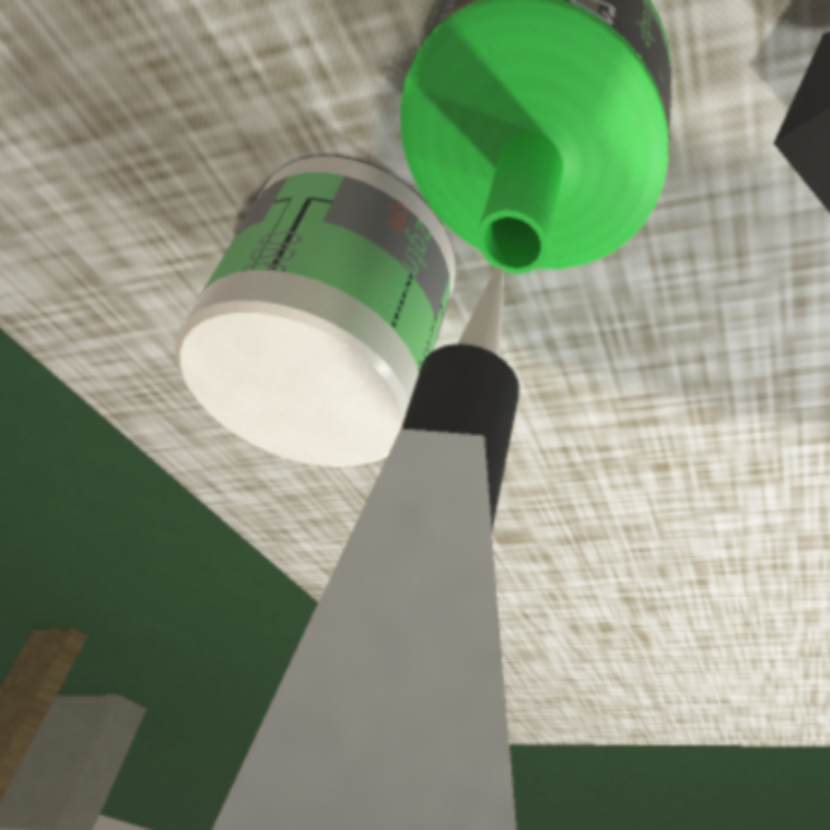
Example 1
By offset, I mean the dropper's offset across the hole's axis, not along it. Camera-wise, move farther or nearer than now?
Farther

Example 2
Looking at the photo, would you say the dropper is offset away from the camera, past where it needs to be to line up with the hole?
No

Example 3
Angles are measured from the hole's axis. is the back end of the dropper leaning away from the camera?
no

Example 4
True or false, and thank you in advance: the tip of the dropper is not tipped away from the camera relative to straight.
False

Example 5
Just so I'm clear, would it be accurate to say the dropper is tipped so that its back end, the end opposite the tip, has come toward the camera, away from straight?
Yes
